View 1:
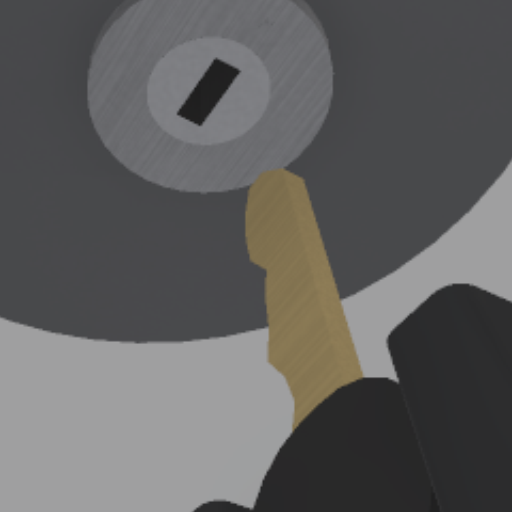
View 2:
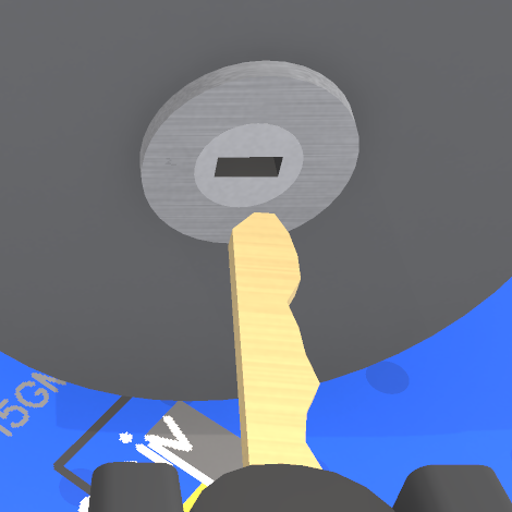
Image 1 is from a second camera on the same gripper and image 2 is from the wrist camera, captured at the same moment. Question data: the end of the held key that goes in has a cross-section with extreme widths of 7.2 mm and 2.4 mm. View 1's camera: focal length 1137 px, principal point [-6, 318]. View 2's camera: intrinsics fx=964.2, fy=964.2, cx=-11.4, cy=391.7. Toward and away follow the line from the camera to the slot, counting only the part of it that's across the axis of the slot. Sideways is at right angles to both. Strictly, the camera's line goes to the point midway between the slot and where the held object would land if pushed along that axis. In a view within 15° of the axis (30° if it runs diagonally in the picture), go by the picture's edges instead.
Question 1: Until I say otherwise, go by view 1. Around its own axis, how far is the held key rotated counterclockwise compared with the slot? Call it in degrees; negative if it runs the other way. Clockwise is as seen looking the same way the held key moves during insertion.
-2
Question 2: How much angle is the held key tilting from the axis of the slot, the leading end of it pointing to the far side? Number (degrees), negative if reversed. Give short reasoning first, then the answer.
If it were straight, the held key would be seen about 35° from end-on
It's seen about 33° from end-on
Its tail end leans 35 - 33 = 2° to the near side, so its leading end points to the far side
Final answer: 2
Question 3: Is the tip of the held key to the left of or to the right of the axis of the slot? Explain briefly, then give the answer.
Leading end at [265, 185], slot at [208, 92]
Gap along the axis ≈ 15.5 mm
Pushed straight in, it lands at [258, 104]
Its miss has a component of 49.4 px right
Scale that way ≈ 9.47 px/mm
Offset = 49.4 / 9.47 = 5.2 mm
Final answer: Right
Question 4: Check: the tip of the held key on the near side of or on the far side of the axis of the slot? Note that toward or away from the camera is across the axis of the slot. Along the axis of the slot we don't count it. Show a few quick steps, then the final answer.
View 1: leading end at [265, 185], slot at [208, 92]
View 2: leading end at [262, 221], slot at [248, 167]
Let g be the gap along the axis, d the offset away from view 1's camera, and s the offset to the right in view 1
s ≈ 5.2 mm
In view 1 it looks 9.3 mm out along the axis: 0.5 g + 0.87 d - 0.04 s = 9.3
In view 2 it looks 6.1 mm out along the axis: 0.66 g - 0.23 d - 0.71 s = 6.1
Solving: g = 15.5 mm, d = 2.0 mm
Final answer: Far side
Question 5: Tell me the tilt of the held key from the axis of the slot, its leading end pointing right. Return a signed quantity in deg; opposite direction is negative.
-5
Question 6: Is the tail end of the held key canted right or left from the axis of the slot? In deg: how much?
5° right
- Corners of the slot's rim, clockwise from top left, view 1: [215, 57], [241, 70], [200, 126], [176, 113]
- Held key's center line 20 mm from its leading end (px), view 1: [297, 310]
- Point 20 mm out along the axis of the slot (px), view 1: [211, 199]
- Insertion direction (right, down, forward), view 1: [0.12, -0.65, 0.75]
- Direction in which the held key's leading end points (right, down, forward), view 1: [0.05, -0.62, 0.78]
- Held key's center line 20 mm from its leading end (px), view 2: [275, 358]
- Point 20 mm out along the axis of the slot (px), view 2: [271, 285]
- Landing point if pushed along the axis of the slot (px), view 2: [244, 131]
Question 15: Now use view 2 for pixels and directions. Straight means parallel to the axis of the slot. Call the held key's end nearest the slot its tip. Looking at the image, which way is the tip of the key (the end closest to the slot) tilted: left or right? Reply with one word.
right
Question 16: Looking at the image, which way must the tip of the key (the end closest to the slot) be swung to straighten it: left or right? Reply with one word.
left
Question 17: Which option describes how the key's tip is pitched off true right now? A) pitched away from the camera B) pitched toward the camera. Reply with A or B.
A
